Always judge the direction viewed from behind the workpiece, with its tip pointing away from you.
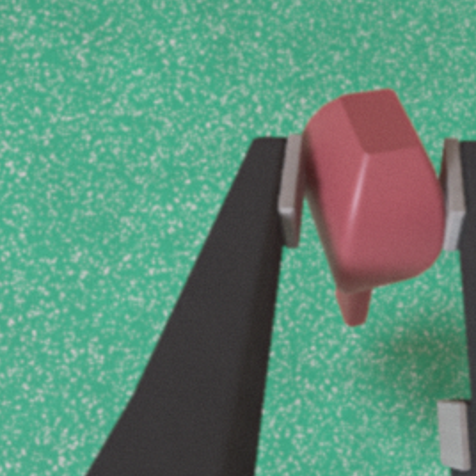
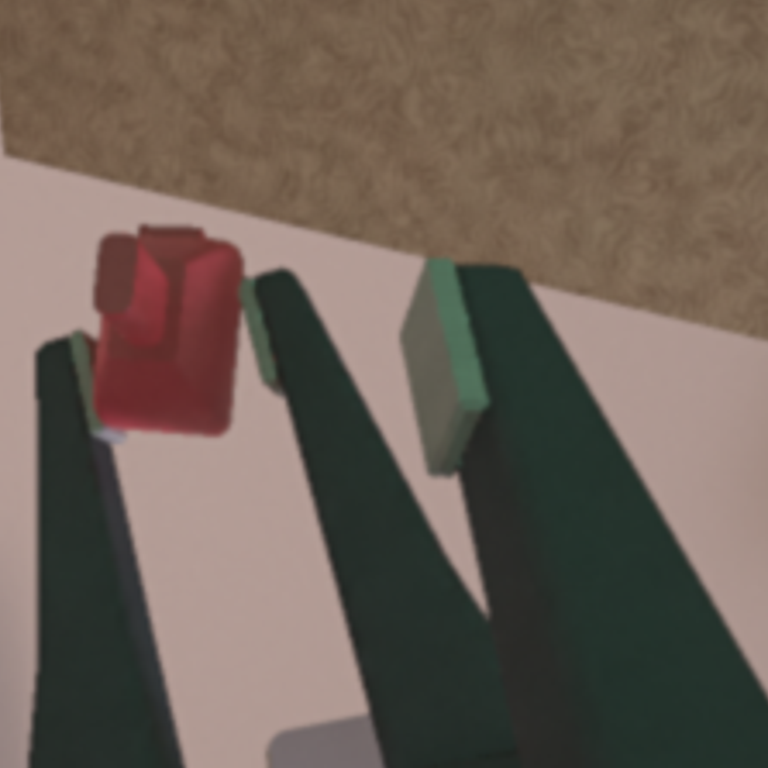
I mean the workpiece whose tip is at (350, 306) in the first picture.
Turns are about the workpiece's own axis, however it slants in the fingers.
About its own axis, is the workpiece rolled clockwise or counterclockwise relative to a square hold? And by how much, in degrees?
20° counterclockwise

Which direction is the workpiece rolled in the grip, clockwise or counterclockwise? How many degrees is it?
20° counterclockwise
